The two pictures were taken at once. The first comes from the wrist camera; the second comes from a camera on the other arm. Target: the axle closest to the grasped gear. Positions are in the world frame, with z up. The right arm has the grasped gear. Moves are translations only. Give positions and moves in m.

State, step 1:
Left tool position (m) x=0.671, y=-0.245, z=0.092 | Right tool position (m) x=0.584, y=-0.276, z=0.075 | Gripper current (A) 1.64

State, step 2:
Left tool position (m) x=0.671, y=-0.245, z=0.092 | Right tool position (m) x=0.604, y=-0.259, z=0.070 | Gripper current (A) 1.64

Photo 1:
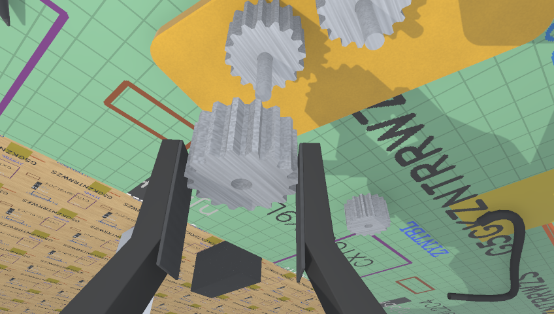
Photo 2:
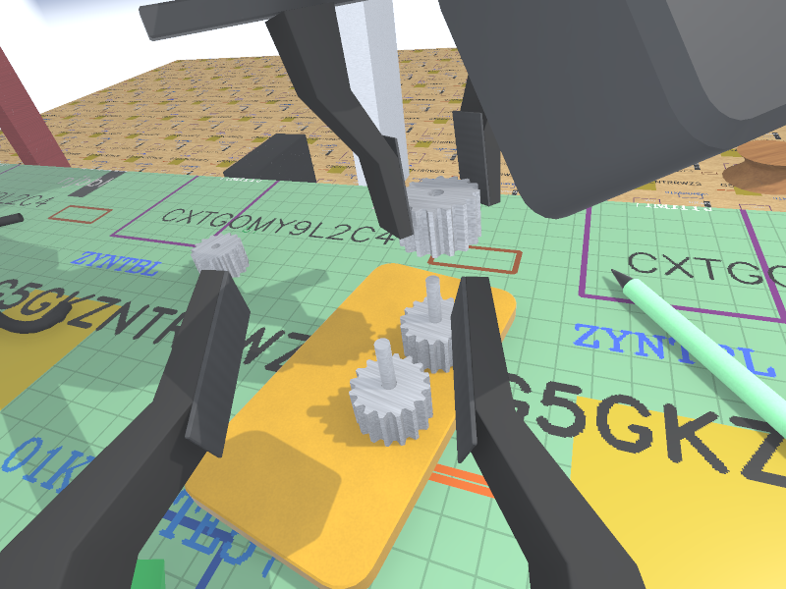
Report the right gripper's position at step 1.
x=0.584, y=-0.276, z=0.075
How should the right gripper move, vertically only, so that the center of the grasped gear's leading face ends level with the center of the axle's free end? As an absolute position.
x=0.604, y=-0.259, z=0.053
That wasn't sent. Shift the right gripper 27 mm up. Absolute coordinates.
x=0.604, y=-0.259, z=0.097
